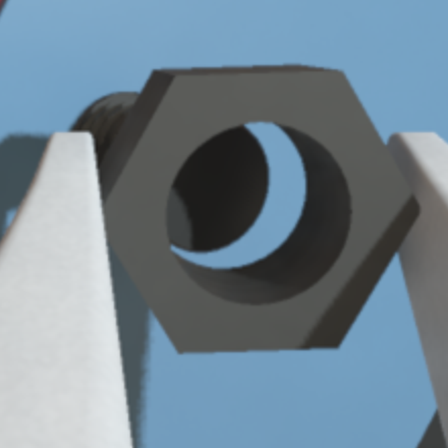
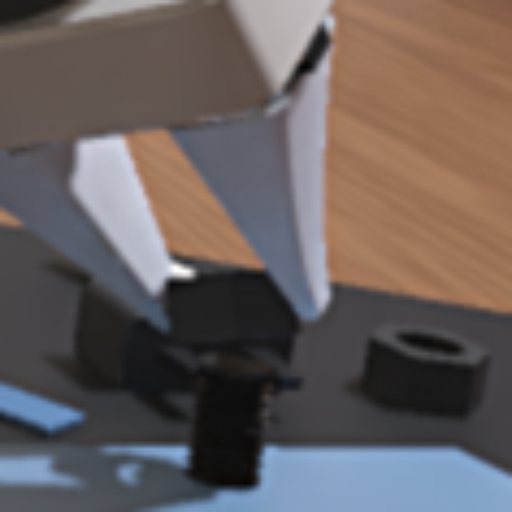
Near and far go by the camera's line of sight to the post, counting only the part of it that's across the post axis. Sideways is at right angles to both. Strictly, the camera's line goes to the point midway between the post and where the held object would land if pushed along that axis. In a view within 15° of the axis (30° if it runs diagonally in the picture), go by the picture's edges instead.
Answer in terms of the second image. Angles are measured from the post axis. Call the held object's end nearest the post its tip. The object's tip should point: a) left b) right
a
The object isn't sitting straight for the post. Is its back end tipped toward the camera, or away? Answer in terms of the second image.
Away
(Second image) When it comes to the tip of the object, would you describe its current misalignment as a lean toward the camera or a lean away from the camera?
Toward
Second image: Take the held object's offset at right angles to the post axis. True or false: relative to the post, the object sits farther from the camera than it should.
True
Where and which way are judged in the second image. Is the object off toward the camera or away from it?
away
